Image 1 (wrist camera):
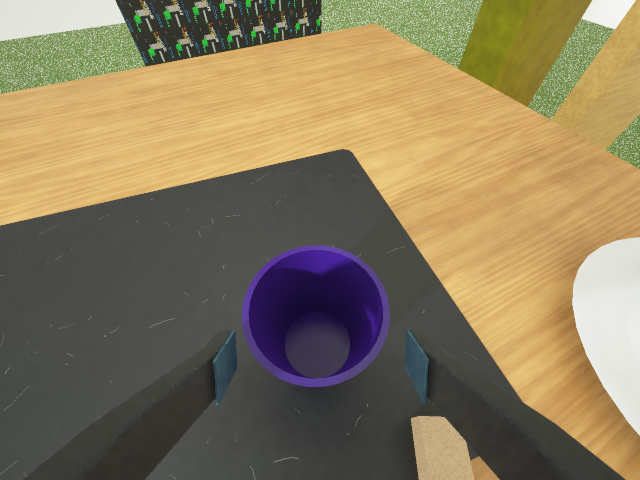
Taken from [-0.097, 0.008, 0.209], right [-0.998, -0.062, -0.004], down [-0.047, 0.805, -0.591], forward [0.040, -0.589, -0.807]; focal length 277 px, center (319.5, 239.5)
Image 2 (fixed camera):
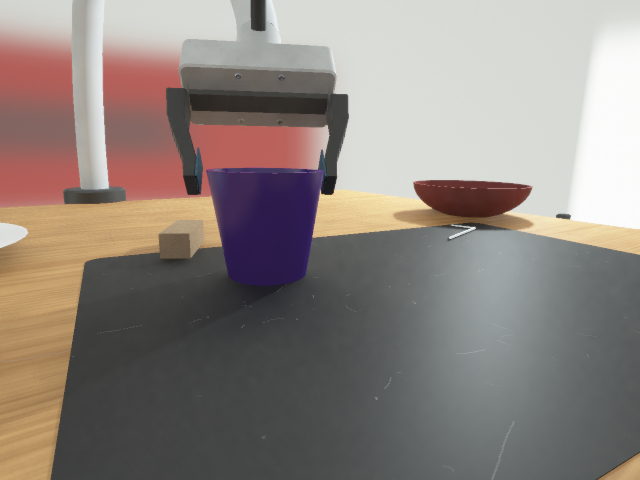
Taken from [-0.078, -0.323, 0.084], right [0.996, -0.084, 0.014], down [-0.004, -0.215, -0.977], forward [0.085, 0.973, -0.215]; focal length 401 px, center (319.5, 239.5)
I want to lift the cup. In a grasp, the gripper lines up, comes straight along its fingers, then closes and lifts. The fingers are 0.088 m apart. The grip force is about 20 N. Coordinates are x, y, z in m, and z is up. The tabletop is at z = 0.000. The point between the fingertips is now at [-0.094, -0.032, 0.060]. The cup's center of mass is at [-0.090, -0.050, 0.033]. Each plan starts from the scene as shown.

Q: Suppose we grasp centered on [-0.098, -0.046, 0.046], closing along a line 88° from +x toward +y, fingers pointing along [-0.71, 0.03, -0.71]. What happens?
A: It's held firmly, and lifts cleanly.

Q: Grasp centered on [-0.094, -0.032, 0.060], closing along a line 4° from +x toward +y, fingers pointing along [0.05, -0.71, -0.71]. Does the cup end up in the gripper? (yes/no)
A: yes

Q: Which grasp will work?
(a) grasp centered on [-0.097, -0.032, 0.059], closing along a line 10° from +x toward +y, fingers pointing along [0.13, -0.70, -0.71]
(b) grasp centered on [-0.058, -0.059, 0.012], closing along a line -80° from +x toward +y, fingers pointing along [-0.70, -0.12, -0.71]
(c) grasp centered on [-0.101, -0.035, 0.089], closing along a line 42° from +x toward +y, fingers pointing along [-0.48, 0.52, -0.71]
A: (a)

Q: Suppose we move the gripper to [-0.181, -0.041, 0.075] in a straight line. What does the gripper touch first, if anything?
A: The cup

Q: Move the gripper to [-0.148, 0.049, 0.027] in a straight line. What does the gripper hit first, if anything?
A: Nothing

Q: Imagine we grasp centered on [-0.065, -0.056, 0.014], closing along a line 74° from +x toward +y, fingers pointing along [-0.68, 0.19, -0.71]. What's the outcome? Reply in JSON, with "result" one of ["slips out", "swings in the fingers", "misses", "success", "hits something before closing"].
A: {"result": "slips out"}

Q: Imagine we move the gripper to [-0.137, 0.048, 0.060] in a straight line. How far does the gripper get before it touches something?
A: All the way

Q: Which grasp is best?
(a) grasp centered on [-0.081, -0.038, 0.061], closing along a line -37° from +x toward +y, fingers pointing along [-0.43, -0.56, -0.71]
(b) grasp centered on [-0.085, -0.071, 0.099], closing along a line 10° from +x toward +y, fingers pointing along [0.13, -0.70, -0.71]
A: (a)

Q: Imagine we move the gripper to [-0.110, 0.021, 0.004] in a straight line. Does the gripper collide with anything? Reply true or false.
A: true

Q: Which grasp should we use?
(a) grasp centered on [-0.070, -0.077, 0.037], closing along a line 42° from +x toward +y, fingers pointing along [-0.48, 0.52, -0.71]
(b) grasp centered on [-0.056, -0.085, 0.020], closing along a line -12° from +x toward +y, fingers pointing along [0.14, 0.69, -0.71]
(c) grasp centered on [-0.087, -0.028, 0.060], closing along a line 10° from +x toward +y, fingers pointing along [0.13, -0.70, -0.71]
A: (c)

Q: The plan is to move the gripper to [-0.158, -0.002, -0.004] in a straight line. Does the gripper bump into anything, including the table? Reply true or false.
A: true
